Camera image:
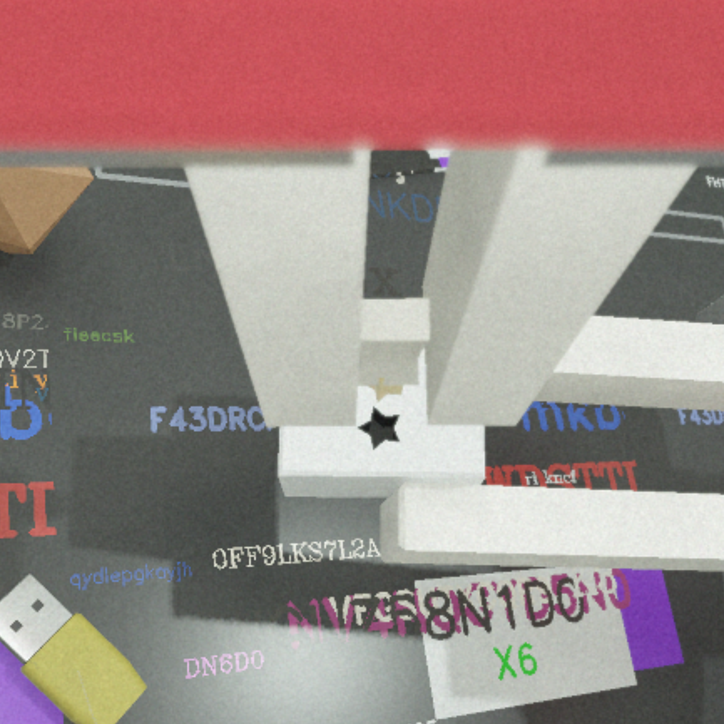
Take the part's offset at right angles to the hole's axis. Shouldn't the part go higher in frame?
No
